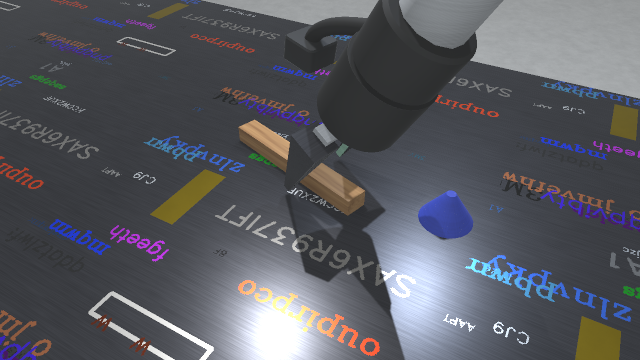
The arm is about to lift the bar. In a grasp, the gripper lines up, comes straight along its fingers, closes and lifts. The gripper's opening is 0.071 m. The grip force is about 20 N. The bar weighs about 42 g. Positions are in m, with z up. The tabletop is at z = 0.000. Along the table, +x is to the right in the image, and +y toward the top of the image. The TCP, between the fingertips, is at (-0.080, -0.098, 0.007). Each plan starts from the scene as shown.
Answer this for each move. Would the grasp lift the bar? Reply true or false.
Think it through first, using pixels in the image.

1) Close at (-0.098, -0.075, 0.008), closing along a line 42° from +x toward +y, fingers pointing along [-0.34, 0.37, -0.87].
Open fingertips: (271, 169) and (322, 143)
Their height above the table: 0.008 m
Way in: clear.
The fingers overlap it by 0.013 m from their tips.
Width at the pads: 0.023 m
Once gripped, the pads press on it head-on.
Weight: about 42 g
Center of mass: (296, 163)
The pads can hold that.
Answer: true

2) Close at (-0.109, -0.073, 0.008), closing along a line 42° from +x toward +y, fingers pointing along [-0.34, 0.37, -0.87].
Open fingertips: (261, 167) and (312, 141)
Their height above the table: 0.008 m
Way in: clear.
The fingers overlap it by 0.013 m from their tips.
Width at the pads: 0.022 m
Once gripped, the pads press on it head-on.
Weight: about 42 g
Center of mass: (296, 163)
The pads can hold that.
Answer: true
